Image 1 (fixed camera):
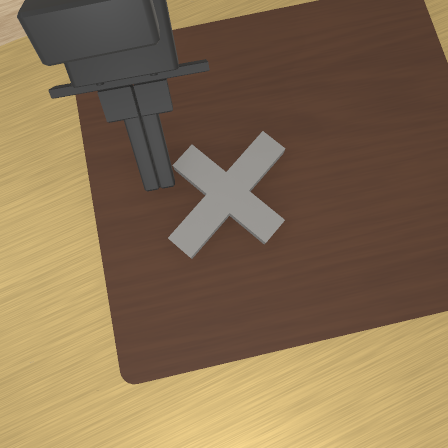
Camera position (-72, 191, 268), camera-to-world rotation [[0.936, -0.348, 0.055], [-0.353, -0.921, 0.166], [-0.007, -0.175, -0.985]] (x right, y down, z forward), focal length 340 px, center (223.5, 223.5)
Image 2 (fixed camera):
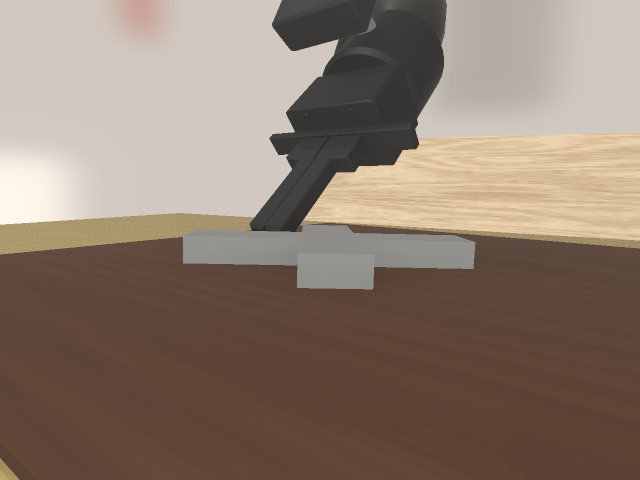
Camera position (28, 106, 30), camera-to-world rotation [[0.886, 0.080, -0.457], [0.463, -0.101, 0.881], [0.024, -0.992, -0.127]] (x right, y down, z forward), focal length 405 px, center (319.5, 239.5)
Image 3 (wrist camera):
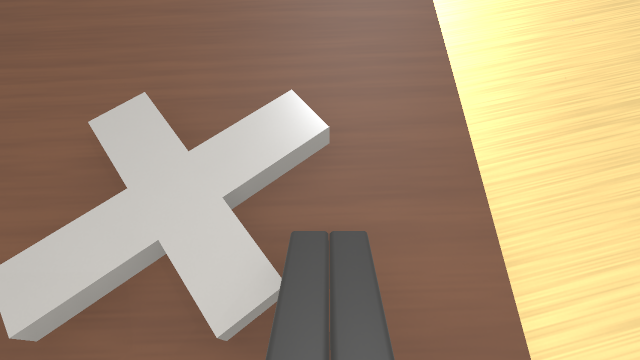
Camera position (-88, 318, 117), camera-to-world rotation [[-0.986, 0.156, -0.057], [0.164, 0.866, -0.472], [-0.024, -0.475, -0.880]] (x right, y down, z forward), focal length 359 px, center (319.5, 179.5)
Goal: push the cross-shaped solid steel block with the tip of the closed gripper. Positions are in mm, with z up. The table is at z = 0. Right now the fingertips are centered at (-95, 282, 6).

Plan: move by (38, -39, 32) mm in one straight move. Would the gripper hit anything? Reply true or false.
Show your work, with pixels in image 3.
Path of the gripper's tip: (329, 242) to (174, 101)
Height above the table: 6 mm to 38 mm
Nothing is in the way.
Answer: false
